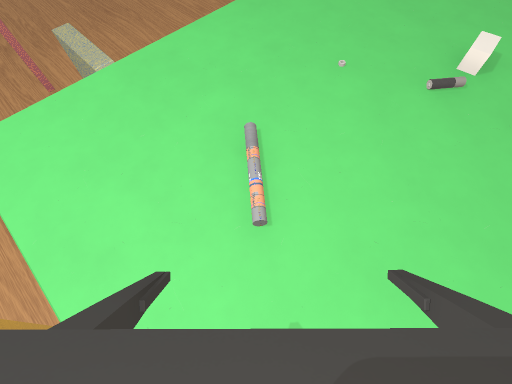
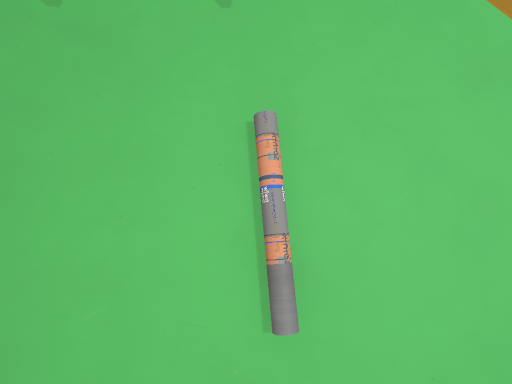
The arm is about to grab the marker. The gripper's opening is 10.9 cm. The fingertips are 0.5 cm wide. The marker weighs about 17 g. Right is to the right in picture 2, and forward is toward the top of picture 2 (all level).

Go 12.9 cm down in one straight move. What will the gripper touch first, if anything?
Nothing
